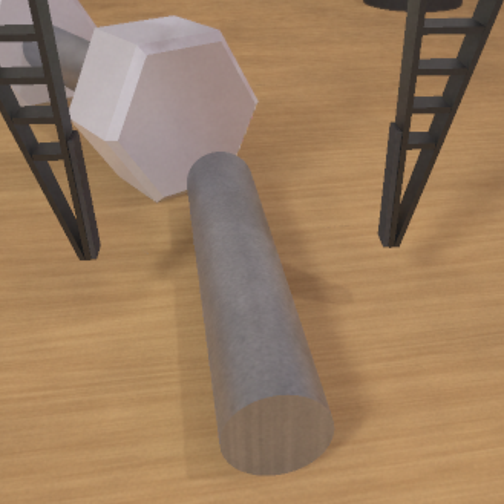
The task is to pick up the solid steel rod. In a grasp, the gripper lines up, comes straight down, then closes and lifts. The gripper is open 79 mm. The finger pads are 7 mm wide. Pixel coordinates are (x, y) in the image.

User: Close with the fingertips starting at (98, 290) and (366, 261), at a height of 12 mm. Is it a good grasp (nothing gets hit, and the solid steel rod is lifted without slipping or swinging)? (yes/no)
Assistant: yes
